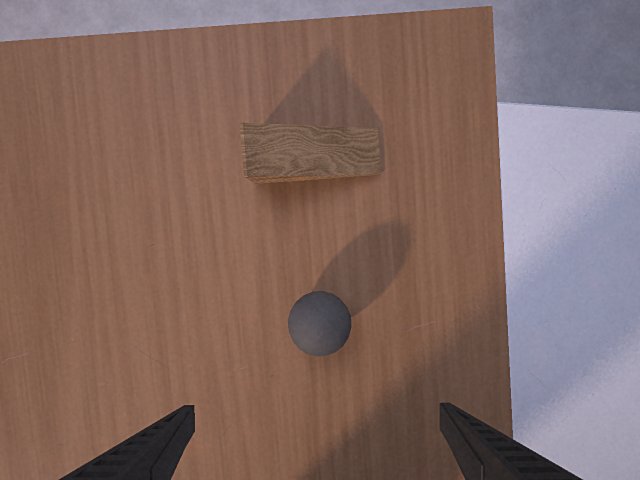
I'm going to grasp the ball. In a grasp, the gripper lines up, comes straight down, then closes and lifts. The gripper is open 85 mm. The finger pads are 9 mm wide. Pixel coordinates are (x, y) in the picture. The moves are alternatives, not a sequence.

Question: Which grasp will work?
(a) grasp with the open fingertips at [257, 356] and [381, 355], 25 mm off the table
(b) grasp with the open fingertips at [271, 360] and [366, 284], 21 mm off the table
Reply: (b)

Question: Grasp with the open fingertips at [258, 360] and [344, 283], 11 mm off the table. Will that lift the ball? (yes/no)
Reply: yes

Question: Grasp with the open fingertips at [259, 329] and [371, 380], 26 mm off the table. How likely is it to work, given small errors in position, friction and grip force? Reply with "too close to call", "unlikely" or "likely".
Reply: unlikely

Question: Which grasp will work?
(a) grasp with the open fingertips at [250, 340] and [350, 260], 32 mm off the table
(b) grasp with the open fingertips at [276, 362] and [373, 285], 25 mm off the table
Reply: (b)

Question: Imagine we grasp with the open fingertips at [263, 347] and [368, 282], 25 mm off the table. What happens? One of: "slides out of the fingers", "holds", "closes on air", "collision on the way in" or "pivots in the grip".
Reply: holds

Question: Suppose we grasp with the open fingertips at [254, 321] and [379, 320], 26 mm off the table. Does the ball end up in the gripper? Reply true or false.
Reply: true
